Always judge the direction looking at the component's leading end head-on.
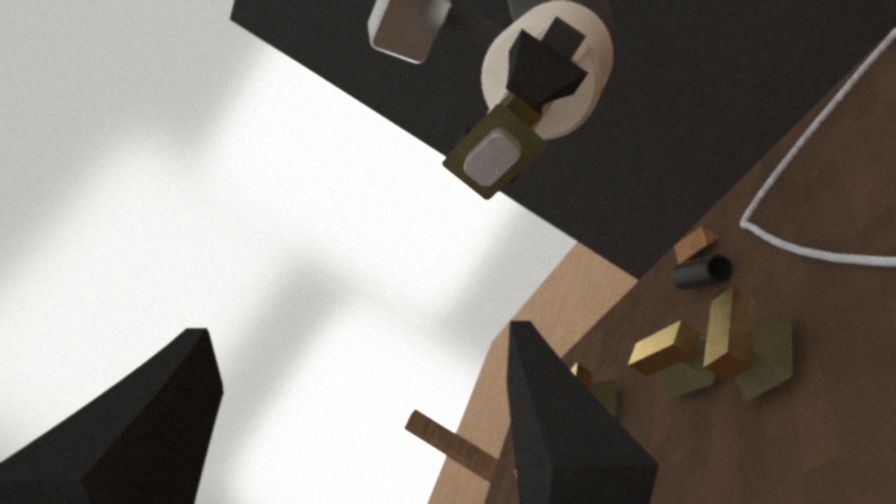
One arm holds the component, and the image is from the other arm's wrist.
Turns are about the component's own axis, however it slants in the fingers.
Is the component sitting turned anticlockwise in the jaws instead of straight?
no
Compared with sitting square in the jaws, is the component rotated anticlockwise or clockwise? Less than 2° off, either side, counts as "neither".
clockwise
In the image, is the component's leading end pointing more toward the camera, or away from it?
toward
